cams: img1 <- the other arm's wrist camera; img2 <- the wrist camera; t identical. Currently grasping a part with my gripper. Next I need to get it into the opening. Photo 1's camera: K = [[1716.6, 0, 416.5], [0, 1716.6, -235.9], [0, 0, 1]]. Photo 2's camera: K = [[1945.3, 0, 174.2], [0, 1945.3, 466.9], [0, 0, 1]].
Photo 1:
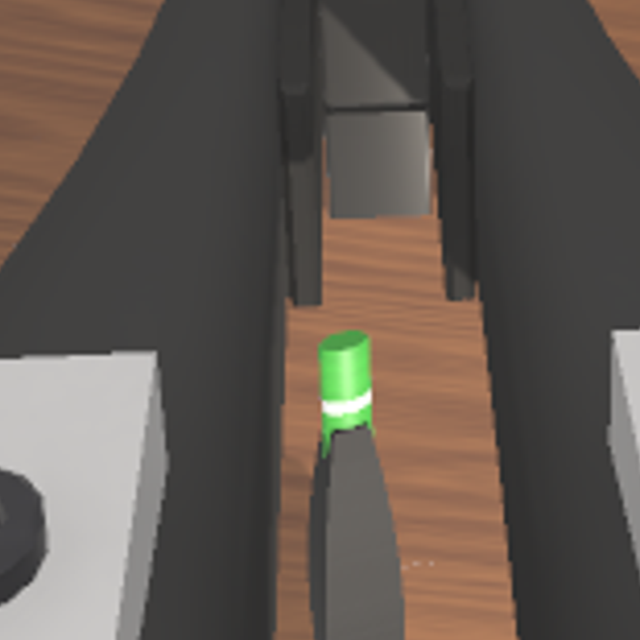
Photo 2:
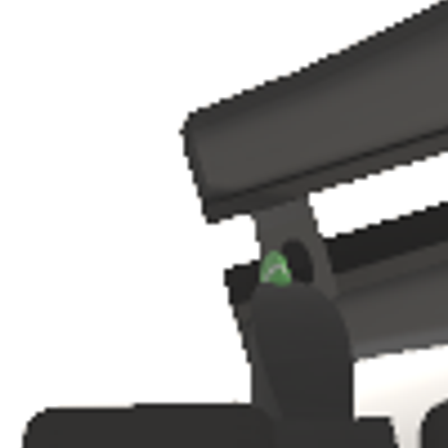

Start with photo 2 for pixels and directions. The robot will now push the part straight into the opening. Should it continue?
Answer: No. Roll the part 16° anticlockwise, as seen from its back end. Move the part 2.5 mm to the right and 2.3 mm toward the bottom of the picture. Then slide it straight in.
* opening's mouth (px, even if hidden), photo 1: (379, 193)
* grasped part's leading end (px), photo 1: (343, 340)
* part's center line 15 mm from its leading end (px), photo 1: (351, 502)
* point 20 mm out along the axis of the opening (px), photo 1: (388, 427)
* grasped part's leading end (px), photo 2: (274, 276)
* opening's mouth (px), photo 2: (296, 265)
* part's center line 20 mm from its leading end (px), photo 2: (293, 353)
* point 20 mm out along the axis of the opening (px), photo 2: (317, 331)
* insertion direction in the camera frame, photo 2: [-0.01, -0.32, 0.95]
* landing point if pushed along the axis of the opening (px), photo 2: (264, 235)
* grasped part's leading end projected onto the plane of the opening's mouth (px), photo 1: (335, 179)
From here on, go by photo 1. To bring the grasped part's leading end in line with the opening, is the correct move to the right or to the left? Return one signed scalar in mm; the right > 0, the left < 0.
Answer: +2.9
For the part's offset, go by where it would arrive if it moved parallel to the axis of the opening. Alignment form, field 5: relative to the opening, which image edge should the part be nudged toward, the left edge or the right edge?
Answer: Right edge
